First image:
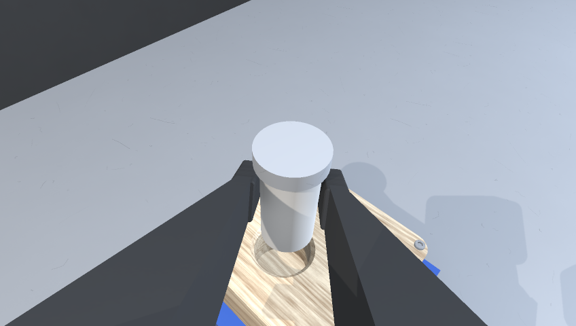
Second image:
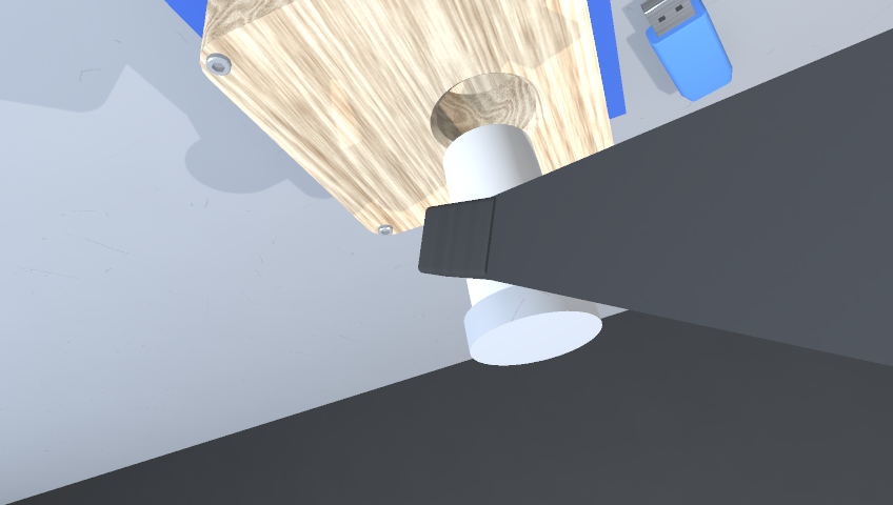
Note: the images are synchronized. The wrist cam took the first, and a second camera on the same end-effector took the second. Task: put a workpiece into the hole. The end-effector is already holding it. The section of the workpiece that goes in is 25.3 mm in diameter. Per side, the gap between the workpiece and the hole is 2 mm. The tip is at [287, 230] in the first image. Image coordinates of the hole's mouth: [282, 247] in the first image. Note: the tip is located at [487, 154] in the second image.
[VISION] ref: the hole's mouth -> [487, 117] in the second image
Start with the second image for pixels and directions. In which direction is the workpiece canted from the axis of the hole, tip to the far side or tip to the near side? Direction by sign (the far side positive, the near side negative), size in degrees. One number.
1
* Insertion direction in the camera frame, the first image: [-0.06, 0.71, 0.70]
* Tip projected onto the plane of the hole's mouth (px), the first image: [285, 244]
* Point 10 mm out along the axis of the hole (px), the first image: [283, 236]
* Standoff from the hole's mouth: 12.4 mm
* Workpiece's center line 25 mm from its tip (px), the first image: [289, 198]

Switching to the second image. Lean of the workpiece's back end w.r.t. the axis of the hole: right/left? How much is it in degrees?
2° right
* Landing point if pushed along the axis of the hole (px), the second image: [480, 121]
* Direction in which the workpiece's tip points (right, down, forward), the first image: [-0.04, 0.69, 0.72]
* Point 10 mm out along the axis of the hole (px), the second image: [493, 144]

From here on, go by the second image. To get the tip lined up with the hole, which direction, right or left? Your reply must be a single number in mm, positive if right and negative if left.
2.2

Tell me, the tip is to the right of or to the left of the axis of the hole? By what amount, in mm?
2.2 mm left

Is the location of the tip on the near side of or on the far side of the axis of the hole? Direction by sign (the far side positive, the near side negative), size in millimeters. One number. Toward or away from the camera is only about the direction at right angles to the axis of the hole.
0.6
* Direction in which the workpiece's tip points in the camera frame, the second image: [-0.16, -0.85, 0.51]

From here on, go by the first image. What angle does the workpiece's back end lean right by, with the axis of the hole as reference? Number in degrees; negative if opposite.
-1

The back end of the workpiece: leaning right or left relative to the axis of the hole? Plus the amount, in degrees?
1° left
